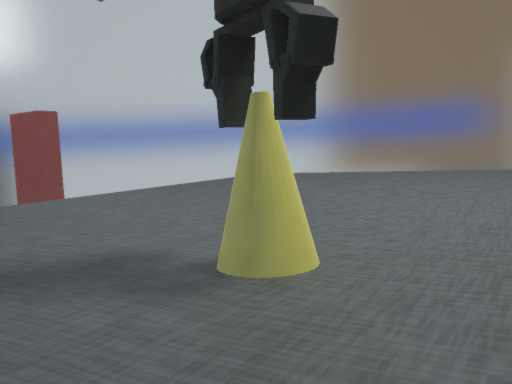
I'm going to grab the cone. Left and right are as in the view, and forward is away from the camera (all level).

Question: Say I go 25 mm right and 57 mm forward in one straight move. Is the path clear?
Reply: Yes.
